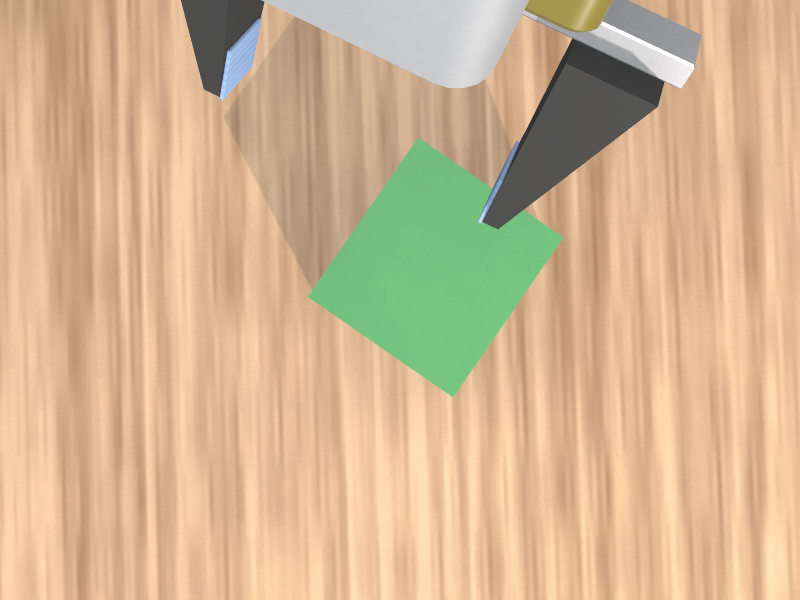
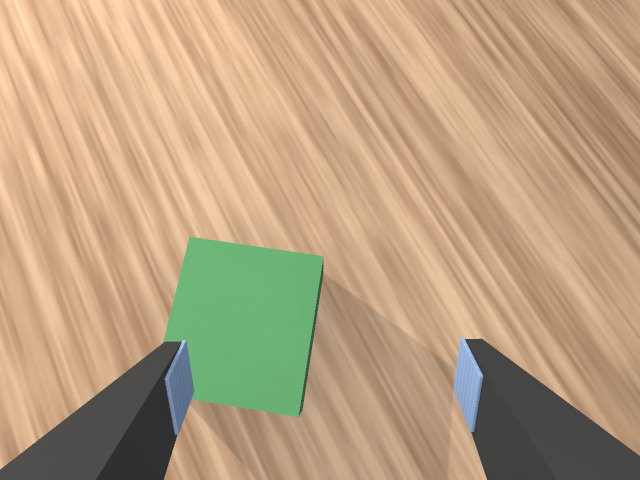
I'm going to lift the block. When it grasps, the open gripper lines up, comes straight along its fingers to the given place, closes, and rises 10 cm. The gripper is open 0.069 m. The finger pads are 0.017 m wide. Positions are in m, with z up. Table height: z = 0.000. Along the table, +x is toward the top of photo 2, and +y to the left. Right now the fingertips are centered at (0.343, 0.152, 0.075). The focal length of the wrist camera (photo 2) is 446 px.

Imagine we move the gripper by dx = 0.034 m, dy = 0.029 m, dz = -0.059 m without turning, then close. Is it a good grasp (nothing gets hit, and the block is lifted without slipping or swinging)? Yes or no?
Yes
